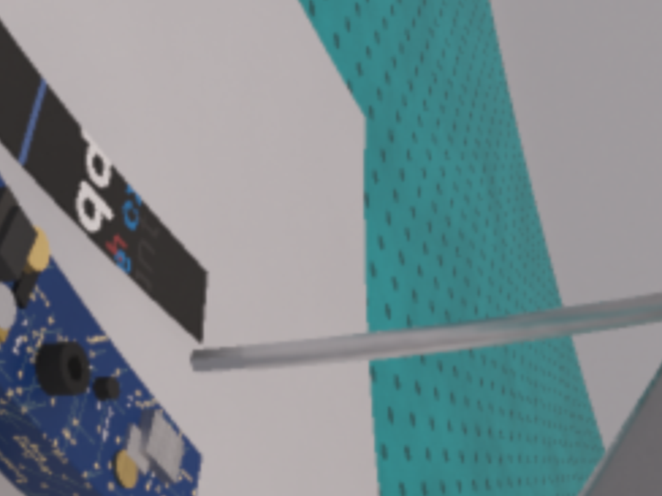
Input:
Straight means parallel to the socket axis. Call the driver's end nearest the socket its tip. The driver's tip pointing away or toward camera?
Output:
away
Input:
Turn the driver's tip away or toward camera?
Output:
toward
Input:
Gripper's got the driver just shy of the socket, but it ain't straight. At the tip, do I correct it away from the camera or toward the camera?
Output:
Toward
